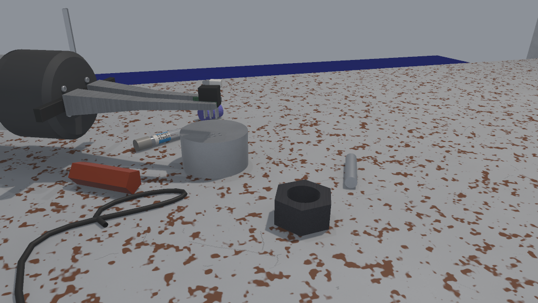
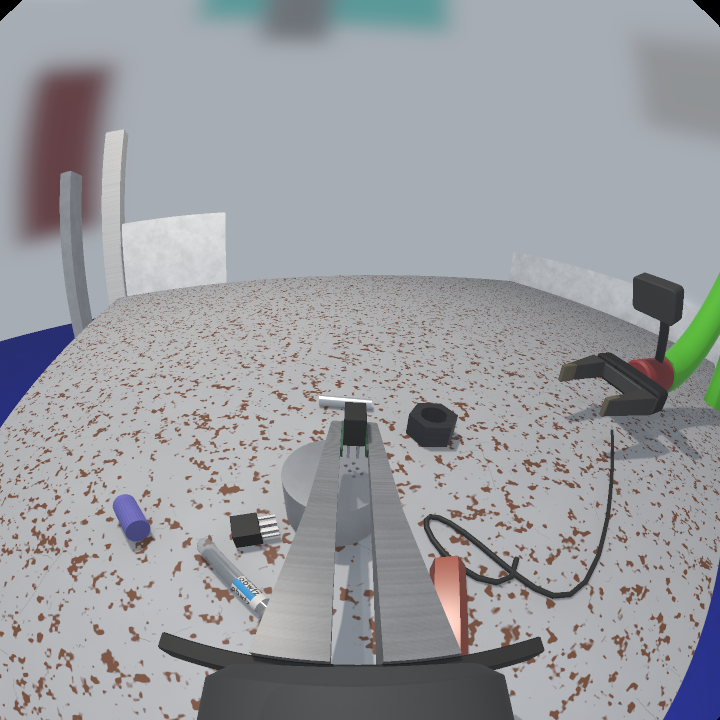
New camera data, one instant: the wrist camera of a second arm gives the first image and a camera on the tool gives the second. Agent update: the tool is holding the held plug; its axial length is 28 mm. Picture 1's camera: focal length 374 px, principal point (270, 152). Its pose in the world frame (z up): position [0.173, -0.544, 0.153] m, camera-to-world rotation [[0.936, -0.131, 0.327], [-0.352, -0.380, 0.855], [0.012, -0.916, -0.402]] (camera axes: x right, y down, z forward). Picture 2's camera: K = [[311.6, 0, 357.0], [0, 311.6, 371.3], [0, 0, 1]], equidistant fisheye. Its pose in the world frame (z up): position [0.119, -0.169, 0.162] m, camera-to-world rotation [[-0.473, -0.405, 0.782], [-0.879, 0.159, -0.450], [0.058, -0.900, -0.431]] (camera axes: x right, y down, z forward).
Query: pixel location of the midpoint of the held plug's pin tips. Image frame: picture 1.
(211, 117)
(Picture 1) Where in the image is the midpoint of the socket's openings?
(213, 134)
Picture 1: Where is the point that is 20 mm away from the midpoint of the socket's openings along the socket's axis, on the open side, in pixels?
(212, 113)
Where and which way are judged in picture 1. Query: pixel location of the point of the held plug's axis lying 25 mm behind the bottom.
(209, 89)
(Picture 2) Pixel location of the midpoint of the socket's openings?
(353, 469)
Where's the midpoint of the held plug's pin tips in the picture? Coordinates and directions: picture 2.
(352, 451)
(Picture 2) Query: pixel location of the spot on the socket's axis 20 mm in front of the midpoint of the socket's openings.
(355, 443)
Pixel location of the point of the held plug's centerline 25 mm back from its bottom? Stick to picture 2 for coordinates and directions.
(355, 414)
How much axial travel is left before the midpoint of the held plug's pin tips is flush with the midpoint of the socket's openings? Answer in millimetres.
15.6 mm
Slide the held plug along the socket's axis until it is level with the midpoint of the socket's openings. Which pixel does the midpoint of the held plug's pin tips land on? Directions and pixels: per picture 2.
(351, 471)
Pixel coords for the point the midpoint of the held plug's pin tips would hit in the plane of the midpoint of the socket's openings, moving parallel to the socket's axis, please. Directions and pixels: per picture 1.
(212, 134)
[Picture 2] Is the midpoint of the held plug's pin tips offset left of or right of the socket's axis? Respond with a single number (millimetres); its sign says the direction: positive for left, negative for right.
1.2
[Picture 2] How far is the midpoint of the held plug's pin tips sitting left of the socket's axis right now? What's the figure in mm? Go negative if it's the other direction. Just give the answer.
1.2
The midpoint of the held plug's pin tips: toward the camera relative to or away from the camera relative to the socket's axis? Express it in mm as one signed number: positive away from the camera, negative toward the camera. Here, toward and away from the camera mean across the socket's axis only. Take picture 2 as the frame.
-1.7
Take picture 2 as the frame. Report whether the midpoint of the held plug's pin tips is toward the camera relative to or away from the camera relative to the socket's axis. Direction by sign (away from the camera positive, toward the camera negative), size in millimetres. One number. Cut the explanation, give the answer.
-1.7
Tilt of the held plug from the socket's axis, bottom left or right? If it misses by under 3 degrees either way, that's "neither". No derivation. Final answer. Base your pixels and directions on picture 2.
neither
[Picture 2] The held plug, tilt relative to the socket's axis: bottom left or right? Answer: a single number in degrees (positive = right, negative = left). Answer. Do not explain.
-0.3
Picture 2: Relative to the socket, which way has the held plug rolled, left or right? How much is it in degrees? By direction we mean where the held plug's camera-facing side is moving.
Left, 27.7 degrees
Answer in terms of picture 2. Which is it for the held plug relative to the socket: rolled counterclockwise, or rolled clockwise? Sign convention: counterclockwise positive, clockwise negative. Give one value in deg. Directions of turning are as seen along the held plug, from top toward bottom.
-27.7
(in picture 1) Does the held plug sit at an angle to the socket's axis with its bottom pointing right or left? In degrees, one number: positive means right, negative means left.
1.6
